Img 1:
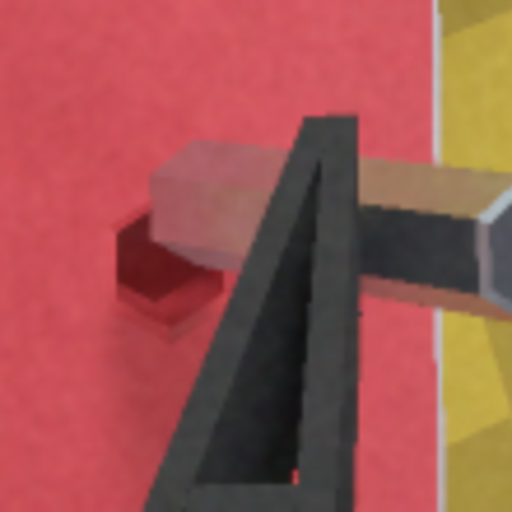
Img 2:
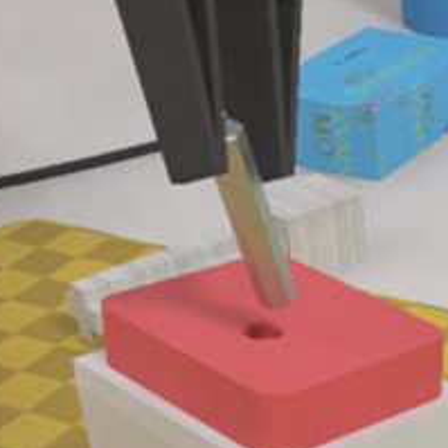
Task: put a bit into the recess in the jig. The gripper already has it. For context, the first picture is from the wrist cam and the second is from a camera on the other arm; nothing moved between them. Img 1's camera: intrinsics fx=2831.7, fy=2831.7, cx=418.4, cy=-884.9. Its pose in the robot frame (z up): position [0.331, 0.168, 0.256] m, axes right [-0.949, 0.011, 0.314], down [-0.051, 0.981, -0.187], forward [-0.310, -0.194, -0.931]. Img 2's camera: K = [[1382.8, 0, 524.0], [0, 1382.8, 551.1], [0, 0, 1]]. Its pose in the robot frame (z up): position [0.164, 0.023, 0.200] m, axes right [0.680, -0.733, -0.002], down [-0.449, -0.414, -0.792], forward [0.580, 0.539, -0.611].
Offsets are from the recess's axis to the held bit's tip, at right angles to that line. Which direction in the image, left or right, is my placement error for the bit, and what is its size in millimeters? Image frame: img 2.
Right, 2.7 mm
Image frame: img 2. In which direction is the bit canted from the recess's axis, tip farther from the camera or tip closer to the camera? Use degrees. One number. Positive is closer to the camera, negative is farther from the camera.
-16.6
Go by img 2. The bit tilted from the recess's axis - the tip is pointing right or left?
right
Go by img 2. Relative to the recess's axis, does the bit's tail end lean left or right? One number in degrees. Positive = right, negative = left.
-13.8
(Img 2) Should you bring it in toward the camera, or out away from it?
Out away from it
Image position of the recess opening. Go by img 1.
(171,265)
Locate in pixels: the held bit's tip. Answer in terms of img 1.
(192,200)
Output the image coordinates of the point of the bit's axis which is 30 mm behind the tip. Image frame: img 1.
(490,244)
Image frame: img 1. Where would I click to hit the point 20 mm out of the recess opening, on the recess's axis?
(218,341)
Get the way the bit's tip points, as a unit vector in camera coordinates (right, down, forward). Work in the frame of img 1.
[-0.54, 0.24, 0.81]
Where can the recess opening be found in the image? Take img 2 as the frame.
(263,330)
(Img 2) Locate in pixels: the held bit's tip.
(278,299)
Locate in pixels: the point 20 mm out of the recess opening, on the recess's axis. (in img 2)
(259,219)
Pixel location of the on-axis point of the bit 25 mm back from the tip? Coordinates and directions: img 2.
(236,176)
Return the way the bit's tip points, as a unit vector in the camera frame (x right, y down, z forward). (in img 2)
[0.12, 0.62, 0.77]
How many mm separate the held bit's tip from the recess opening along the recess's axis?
7.4 mm
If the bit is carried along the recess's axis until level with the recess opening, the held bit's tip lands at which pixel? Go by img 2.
(279,339)
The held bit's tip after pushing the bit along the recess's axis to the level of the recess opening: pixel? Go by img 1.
(176,178)
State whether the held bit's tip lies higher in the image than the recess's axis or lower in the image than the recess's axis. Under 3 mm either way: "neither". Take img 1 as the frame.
higher
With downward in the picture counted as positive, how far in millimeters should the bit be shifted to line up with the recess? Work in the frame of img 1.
+4.8 mm
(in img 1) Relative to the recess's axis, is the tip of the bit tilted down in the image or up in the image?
down
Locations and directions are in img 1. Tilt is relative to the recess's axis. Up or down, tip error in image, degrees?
Down 4.4°
